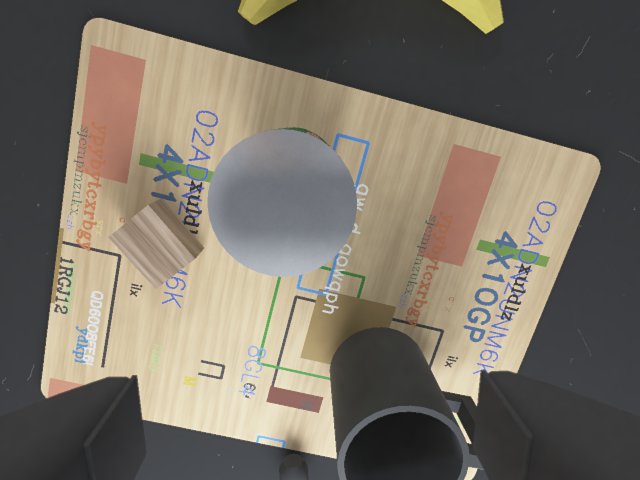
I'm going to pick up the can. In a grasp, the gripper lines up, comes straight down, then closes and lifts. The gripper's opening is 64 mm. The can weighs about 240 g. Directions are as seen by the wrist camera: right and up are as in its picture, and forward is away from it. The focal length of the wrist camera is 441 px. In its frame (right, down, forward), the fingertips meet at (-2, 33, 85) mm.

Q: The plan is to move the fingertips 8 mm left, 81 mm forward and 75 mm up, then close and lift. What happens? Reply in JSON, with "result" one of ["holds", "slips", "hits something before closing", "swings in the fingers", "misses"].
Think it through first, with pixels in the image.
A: Open fingertips: (208, 128) and (379, 128)
Their height above the table: 118 mm
Way in: clear.
The fingers overlap it by 16 mm from their tips.
They meet a corner or a slope.
That's too steep for friction to hold.
Answer: {"result": "slips"}
